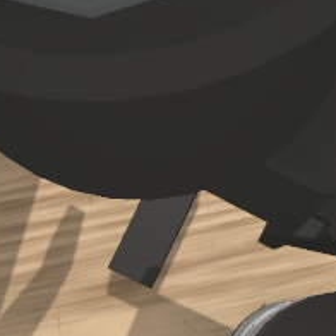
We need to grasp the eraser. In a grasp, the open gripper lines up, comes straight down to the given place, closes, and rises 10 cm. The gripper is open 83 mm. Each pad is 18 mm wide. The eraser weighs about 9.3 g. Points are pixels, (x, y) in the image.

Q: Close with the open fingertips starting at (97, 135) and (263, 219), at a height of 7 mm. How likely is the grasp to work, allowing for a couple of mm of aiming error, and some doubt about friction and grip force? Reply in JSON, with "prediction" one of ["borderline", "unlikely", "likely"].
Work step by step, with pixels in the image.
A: Way in: clear.
The fingers overlap it by 4 mm from their tips.
Width at the pads: 19 mm
Once gripped, the pads press on it head-on.
Weight: about 9.3 g
Center of mass: (155, 226), 22 mm horizontally from the middle of where it's gripped
The pads can hold that.
Answer: {"prediction": "likely"}
